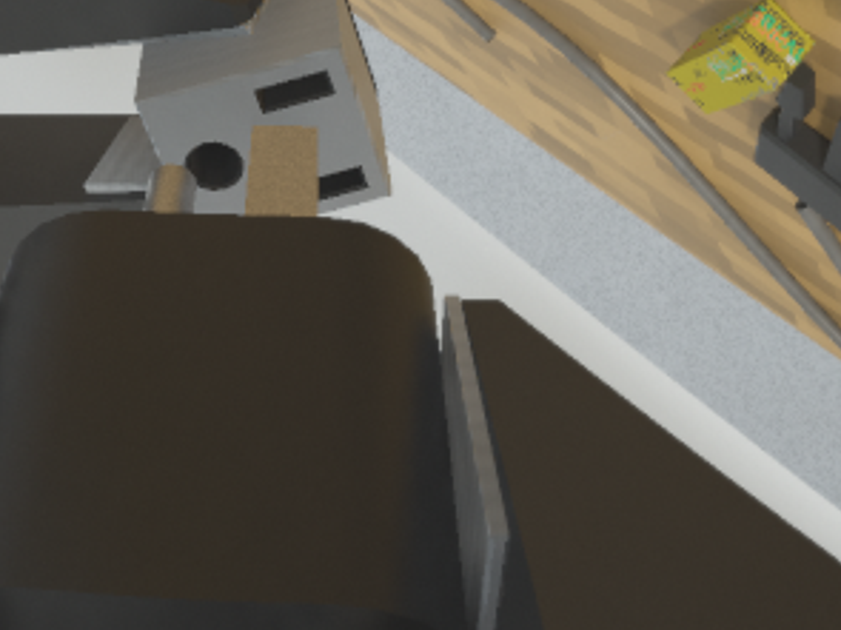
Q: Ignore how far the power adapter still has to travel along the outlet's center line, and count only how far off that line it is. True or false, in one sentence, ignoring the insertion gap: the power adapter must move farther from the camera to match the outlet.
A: True, it must move farther from the camera.
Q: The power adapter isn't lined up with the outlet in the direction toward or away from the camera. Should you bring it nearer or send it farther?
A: Farther
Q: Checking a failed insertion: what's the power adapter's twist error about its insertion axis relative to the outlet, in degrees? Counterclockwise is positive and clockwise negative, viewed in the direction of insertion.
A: -18°
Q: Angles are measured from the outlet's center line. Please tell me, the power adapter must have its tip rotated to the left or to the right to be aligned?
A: To the left.
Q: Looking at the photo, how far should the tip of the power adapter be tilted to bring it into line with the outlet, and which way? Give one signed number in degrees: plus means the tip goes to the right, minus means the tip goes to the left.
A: -3°
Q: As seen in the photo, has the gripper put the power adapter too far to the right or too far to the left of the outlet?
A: It has put it too far to the left.
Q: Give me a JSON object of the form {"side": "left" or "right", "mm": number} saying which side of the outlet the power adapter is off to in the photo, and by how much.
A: {"side": "left", "mm": 3.4}
